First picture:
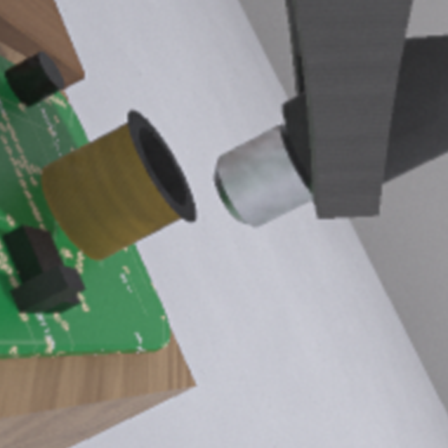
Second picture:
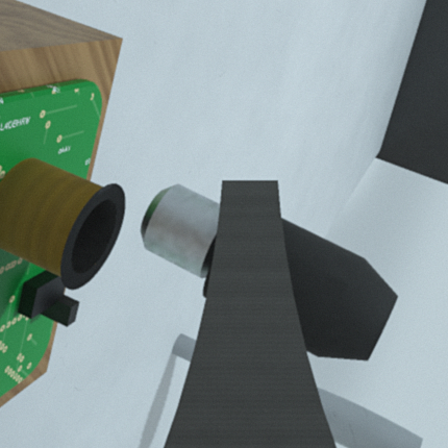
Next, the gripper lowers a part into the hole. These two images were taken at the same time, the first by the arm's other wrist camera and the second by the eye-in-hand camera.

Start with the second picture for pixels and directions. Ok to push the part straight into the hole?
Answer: Not yet. Swing the part's rear end 4° toward the top of the picture and 4° toward the viewer, pivoting on its tip. Move the part 7.4 mm toward the bottom of the picture and 4.2 mm toward the viewer. Then slide it straight in.
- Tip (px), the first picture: [228, 196]
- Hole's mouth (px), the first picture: [163, 167]
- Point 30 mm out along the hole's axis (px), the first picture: [346, 71]
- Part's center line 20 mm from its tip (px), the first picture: [347, 136]
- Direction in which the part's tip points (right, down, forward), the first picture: [-0.89, 0.41, 0.20]
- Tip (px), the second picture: [154, 212]
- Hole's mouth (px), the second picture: [94, 236]
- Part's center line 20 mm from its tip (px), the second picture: [261, 266]
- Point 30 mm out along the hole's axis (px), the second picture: [264, 311]
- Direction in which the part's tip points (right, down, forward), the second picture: [-0.88, -0.42, 0.21]
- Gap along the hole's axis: 5.9 mm
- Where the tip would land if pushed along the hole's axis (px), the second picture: [123, 199]
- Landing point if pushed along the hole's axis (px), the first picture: [194, 214]
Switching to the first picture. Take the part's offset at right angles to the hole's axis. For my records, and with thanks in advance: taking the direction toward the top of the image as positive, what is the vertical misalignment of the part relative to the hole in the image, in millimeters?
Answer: -8.2 mm
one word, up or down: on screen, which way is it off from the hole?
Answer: down
